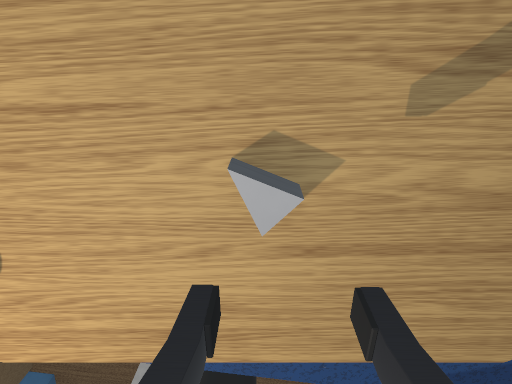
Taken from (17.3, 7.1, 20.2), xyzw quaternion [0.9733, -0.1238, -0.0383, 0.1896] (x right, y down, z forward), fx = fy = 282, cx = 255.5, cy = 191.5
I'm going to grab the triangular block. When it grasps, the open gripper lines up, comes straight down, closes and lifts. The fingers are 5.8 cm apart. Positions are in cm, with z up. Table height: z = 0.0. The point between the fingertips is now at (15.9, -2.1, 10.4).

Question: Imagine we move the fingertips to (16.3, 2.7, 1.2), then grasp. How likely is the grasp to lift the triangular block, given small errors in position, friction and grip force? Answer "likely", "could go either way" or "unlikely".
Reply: could go either way
